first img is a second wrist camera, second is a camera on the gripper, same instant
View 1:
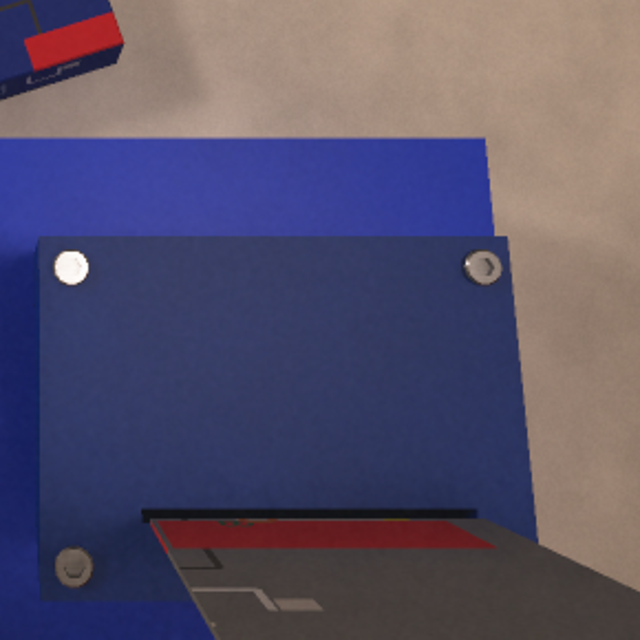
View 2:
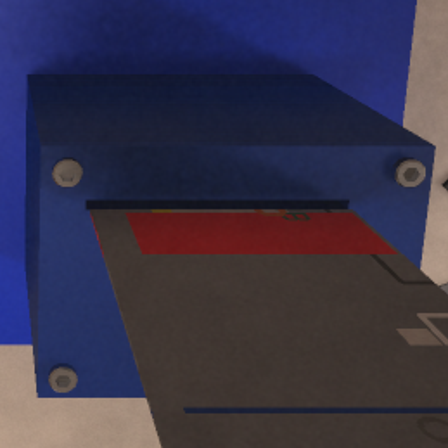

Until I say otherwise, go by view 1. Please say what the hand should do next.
It's lined up and straight, so guide it straight in.
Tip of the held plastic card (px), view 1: (317, 521)
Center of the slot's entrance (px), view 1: (309, 515)
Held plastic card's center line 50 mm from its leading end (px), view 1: (457, 626)
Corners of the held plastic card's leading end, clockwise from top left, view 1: (158, 518), (475, 518), (476, 524), (158, 524)
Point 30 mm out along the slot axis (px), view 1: (376, 566)
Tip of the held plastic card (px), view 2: (220, 210)
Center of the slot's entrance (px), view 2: (217, 204)
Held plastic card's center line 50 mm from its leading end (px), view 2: (330, 365)
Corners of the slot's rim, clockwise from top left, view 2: (85, 199), (348, 199), (347, 209), (85, 209)
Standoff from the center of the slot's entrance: 3.3 mm
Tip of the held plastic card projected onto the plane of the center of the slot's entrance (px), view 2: (216, 204)
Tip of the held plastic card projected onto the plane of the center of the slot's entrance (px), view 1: (311, 516)
